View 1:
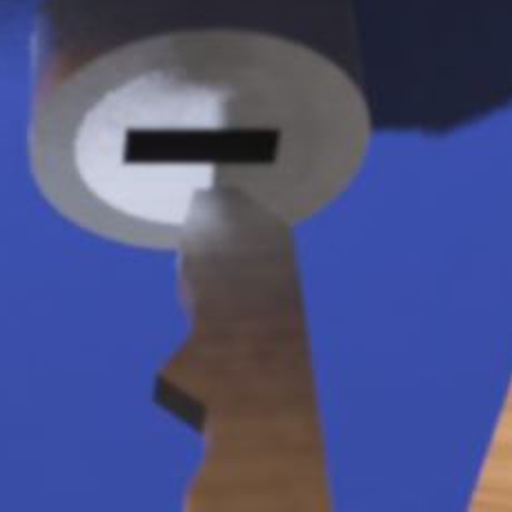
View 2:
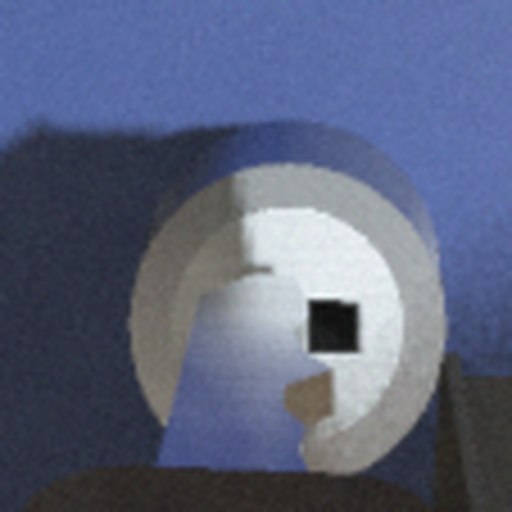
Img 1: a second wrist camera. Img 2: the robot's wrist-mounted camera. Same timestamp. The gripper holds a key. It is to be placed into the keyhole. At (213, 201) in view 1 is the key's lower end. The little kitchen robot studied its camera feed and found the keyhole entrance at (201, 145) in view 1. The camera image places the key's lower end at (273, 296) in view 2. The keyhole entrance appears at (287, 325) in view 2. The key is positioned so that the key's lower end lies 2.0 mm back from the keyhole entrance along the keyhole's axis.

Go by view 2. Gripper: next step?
Shift the key 1.0 mm right and 2.4 mm to the far side. Then slide it straight in.
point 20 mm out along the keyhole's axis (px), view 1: (220, 479)
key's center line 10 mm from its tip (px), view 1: (229, 357)
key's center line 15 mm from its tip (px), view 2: (252, 422)
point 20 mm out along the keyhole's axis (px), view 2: (274, 497)
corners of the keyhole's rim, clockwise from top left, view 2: (216, 297), (360, 300), (359, 353), (215, 350)
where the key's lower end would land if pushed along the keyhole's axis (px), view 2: (274, 283)
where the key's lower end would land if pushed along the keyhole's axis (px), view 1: (212, 173)
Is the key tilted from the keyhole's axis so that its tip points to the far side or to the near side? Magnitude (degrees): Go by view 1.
0.8° to the far side
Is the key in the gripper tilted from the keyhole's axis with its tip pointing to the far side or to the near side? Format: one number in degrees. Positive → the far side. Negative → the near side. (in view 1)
0.8
